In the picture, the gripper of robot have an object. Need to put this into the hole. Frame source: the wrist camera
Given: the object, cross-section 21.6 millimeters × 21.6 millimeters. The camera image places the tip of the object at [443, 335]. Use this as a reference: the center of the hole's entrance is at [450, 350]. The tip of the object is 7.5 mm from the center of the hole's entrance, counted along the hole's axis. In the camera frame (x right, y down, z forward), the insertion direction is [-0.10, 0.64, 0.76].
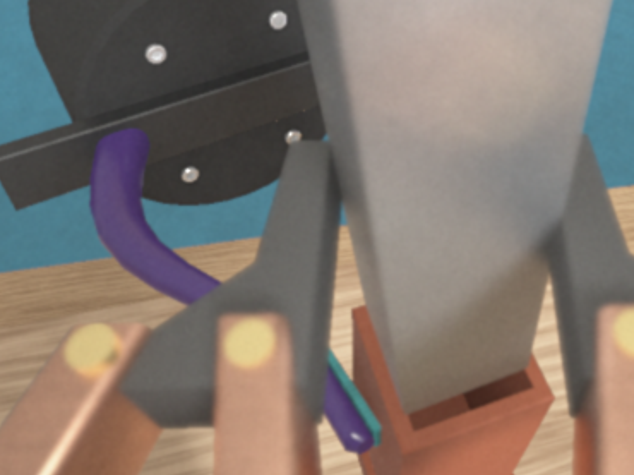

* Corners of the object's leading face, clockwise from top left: [371, 306], [474, 270], [520, 366], [408, 409]
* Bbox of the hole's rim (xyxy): [371, 282, 534, 431]
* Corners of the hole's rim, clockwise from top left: [371, 315], [482, 282], [534, 387], [413, 431]
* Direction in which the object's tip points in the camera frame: [0.01, 0.61, 0.79]
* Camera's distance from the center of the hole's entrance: 12.7 cm
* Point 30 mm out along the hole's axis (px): [472, 259]
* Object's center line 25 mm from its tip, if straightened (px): [460, 254]
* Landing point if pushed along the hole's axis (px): [439, 354]
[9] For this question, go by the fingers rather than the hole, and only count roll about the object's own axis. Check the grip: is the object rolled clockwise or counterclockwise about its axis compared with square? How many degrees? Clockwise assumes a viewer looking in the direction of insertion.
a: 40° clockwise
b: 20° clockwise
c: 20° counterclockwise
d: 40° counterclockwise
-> c
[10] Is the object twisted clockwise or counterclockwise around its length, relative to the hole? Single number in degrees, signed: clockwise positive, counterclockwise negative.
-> 1
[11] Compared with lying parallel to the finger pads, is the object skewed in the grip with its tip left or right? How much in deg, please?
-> 0°
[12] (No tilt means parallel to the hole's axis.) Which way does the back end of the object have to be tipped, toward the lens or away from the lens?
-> Away from the lens
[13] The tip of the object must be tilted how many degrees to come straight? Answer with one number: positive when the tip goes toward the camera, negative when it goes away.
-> +4°
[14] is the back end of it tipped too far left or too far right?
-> left
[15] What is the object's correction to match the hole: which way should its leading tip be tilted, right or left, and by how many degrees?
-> Left, 6 degrees
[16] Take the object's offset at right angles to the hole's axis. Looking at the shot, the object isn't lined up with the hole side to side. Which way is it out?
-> Left
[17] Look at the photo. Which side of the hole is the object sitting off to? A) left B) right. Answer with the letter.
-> A
